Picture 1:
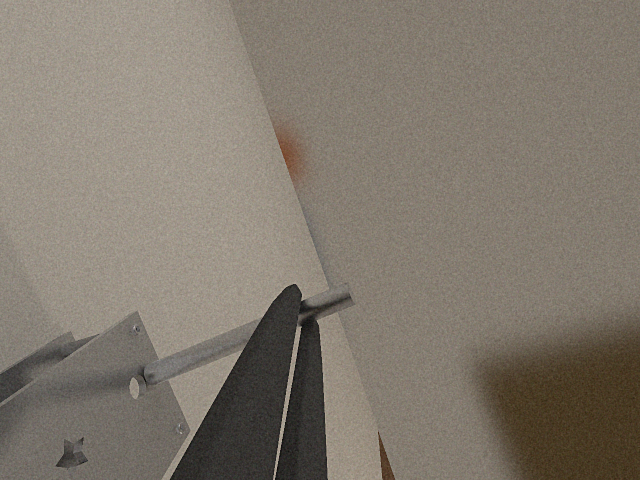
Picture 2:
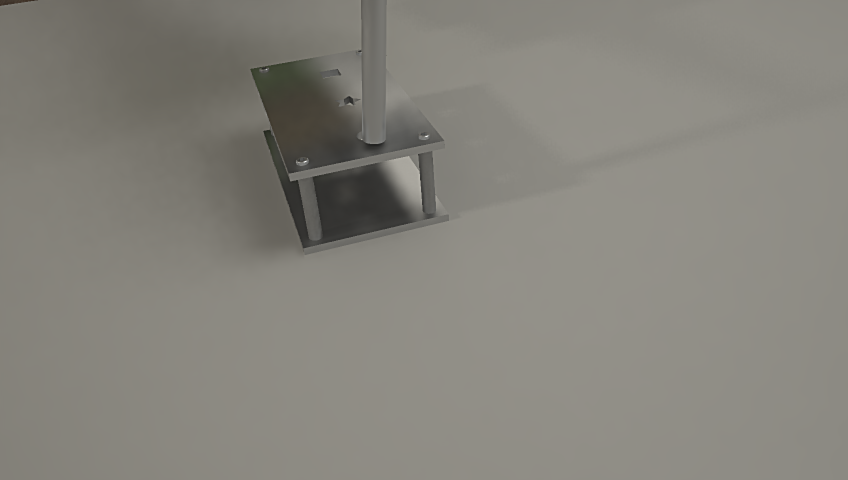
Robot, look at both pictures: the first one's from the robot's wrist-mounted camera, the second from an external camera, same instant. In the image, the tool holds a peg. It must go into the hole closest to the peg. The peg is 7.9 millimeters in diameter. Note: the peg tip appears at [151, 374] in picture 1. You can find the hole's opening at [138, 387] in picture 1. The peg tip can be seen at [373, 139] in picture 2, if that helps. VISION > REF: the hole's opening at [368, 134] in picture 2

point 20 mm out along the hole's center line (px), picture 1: [189, 373]
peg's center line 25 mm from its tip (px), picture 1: [210, 350]
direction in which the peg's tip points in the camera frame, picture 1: [-0.90, 0.40, 0.17]
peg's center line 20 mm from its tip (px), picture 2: [373, 82]
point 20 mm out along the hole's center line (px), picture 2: [361, 80]
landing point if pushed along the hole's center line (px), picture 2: [374, 143]
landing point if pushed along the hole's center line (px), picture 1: [148, 375]

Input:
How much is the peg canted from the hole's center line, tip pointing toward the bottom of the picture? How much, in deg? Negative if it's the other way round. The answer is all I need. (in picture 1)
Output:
6

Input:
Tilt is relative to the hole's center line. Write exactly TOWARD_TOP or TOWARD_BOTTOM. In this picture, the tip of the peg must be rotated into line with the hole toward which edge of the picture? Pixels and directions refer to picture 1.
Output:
TOWARD_TOP

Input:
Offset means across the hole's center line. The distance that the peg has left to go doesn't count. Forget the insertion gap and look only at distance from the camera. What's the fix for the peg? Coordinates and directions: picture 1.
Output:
Move it toward the camera.

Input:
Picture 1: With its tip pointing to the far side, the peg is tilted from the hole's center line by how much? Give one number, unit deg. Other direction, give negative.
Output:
3

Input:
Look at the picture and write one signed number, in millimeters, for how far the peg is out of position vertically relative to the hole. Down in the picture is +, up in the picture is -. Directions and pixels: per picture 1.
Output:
-3.0 mm

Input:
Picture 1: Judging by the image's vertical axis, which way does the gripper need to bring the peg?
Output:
Down
